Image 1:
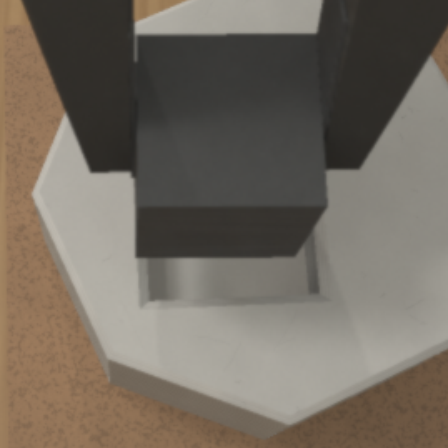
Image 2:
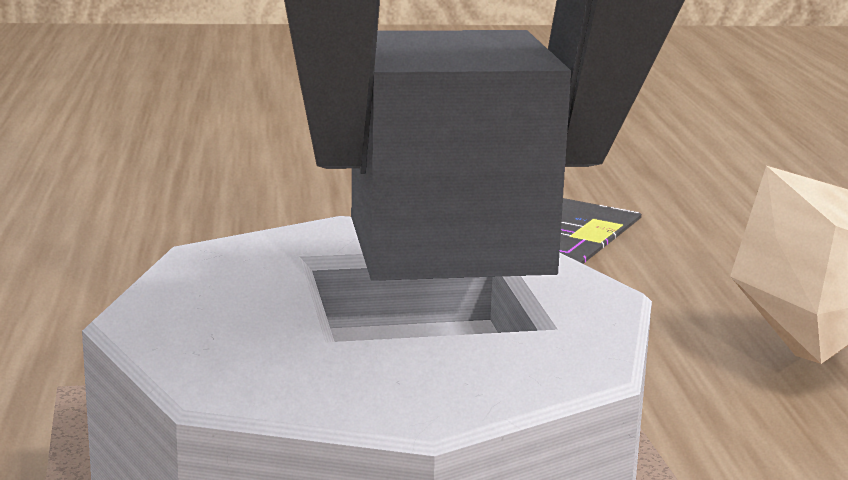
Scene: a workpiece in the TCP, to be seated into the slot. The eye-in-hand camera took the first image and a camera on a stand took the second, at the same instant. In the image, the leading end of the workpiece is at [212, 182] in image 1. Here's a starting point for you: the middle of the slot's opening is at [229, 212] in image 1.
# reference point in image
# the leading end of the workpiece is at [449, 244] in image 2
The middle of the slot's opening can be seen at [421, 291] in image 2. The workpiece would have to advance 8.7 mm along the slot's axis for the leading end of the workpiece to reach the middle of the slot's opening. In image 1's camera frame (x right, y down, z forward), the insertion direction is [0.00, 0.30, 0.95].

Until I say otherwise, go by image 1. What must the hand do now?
Twist the workpiece 2.3 degrees counterclockwise, as seen from its top. Shift the workpiece 4.4 mm right and 1.7 mm closer to the camera. Then guide it straight in.
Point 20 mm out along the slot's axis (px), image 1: [241, 177]
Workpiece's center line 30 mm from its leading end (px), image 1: [229, 117]
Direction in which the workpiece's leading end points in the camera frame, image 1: [0.00, 0.30, 0.95]
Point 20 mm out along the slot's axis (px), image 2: [424, 167]
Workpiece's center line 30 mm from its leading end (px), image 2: [456, 49]
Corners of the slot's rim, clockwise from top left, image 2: [311, 260], [493, 252], [542, 325], [336, 336]
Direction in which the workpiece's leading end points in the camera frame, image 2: [-0.03, 0.94, 0.34]
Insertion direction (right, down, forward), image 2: [-0.03, 0.94, 0.34]
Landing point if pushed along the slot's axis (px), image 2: [447, 297]
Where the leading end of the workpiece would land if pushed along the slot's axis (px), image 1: [208, 197]

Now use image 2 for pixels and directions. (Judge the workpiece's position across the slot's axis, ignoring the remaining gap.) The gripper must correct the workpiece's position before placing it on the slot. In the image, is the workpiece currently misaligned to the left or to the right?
To the right

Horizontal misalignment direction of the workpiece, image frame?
right
